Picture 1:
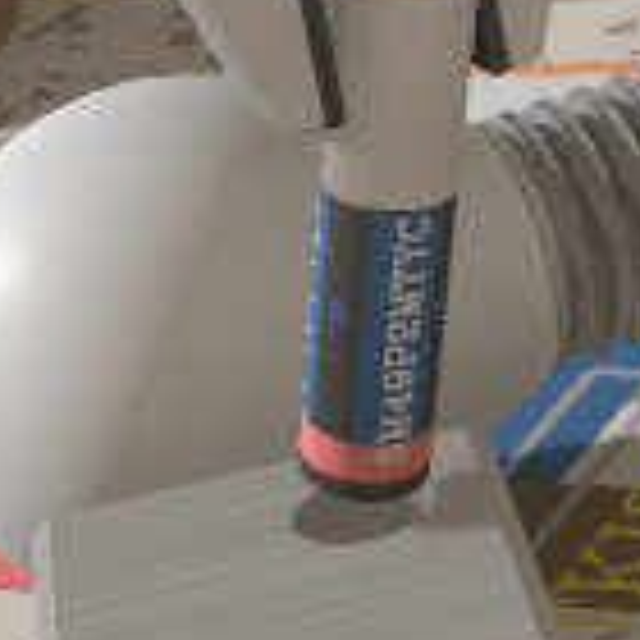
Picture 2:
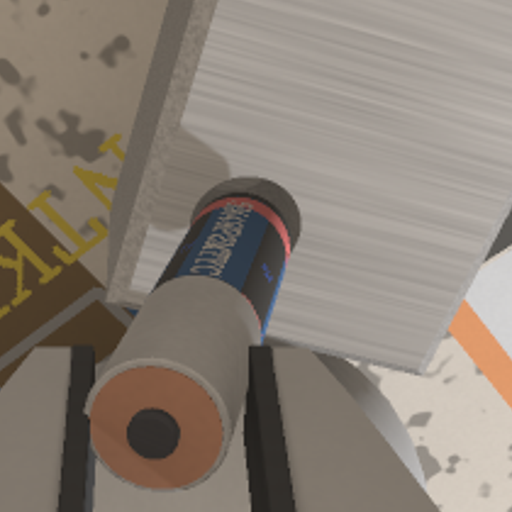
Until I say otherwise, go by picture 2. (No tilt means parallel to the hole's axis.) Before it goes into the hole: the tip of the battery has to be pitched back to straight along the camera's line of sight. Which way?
Toward the lens

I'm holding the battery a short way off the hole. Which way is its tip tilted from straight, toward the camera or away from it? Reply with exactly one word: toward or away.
away

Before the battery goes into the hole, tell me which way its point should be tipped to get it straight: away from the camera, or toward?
Toward

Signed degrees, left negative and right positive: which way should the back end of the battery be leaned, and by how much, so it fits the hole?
+10°

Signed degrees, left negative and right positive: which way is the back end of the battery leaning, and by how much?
-10°

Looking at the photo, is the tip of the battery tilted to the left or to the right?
To the right.

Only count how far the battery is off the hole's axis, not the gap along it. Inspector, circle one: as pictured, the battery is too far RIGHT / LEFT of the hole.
Left

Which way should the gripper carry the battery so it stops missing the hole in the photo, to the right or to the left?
It should carry it to the right.

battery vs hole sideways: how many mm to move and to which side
0.6 mm, right
